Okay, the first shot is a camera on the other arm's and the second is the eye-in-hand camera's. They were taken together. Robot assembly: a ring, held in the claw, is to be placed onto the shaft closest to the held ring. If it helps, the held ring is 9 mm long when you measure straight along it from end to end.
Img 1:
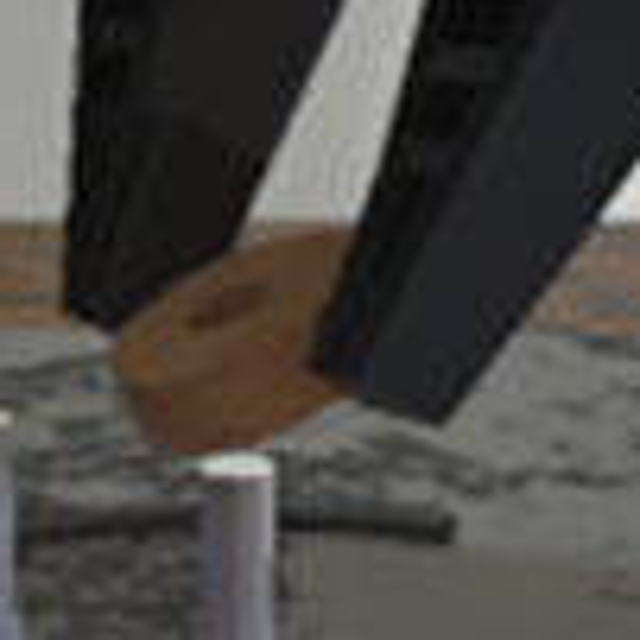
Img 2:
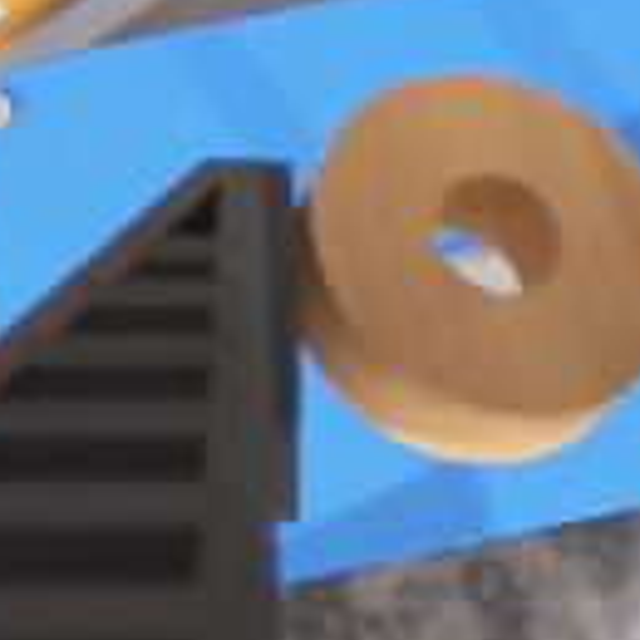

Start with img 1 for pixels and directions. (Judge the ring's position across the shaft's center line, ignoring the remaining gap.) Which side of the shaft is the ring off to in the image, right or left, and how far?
Right, 3 mm
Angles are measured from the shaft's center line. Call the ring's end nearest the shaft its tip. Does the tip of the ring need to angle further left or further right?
Further left
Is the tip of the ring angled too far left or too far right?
Too far right
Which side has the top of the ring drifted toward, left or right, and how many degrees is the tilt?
Left, 25°
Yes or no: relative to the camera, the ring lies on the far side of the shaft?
No
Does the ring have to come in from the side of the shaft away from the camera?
No
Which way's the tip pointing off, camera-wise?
Away from the camera.
